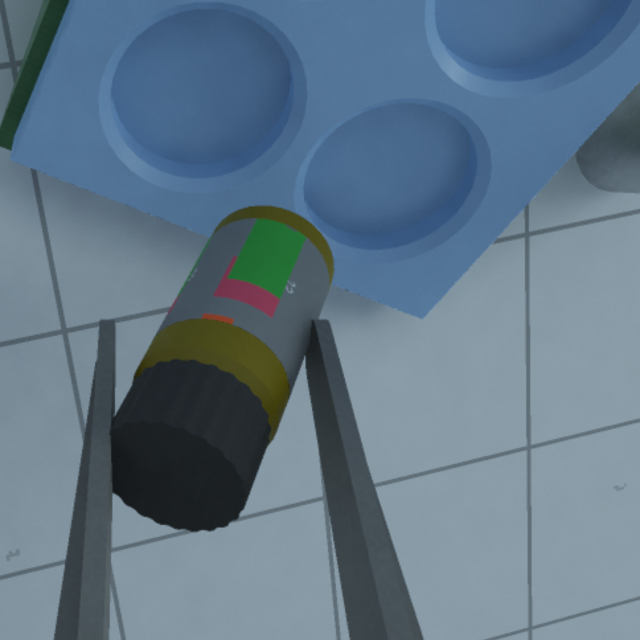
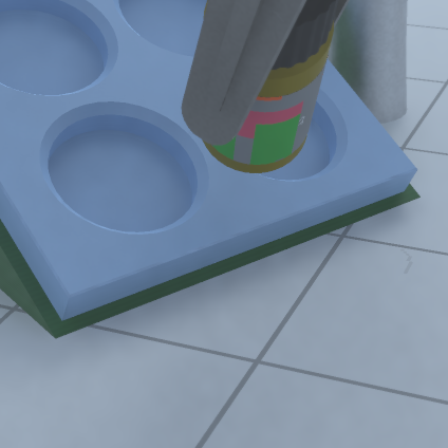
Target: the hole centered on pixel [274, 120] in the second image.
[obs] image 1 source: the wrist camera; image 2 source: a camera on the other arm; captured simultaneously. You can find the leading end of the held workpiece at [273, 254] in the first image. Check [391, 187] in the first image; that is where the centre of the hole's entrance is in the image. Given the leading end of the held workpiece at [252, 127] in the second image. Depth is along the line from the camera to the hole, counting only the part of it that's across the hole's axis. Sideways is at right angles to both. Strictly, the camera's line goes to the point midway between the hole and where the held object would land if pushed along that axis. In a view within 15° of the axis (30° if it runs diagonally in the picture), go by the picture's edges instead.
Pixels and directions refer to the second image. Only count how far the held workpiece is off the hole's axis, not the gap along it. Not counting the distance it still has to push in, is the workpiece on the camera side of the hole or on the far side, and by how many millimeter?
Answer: On the camera side, 22.5 mm.
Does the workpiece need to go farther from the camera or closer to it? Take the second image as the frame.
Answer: Farther from the camera, by 22.5 mm.
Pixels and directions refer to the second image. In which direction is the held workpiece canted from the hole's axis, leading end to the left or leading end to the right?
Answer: right
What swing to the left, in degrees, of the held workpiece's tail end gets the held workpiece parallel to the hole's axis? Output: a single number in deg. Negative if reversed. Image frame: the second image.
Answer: -6
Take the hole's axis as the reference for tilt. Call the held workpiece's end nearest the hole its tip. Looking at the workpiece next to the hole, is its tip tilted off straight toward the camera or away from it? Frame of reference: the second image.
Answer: Its tip is tilted off away from the camera.
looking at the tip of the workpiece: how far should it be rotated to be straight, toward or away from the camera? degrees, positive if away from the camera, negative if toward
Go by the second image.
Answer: -20°
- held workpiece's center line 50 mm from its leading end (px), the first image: [175, 468]
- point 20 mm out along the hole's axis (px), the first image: [415, 256]
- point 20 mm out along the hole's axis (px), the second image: [303, 54]
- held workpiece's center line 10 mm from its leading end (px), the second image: [256, 103]
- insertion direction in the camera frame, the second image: [-0.29, 0.58, 0.76]
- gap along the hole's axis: 16.8 mm
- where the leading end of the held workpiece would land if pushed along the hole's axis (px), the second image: [229, 182]
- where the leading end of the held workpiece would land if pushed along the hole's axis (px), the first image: [263, 197]
